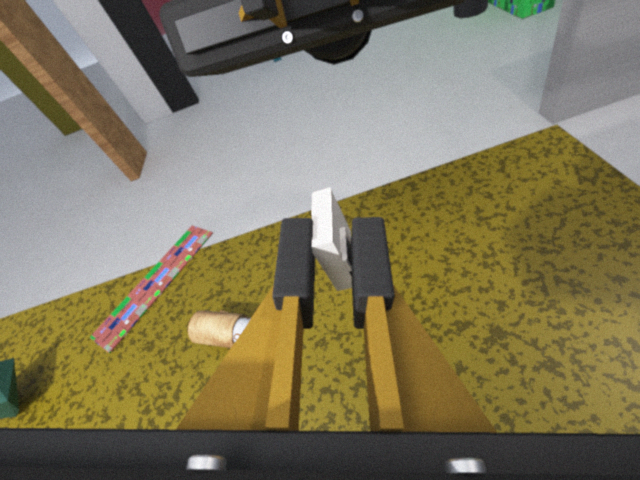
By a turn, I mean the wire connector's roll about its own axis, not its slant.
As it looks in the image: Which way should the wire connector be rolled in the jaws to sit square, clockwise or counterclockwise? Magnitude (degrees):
clockwise, 19.1°

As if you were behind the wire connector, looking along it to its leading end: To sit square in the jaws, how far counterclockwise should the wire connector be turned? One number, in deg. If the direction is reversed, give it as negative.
-19.1

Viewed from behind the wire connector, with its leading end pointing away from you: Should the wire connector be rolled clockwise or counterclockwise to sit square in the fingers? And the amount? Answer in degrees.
clockwise, 19.1°
